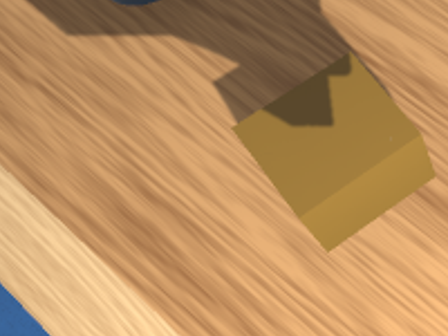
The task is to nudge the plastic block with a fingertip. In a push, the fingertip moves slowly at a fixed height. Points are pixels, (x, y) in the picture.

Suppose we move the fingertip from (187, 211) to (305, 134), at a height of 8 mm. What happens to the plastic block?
It slides, and turns clockwise by about 20° (seen from above).

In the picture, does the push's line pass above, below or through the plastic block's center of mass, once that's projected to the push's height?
Above it

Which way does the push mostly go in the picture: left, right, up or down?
right
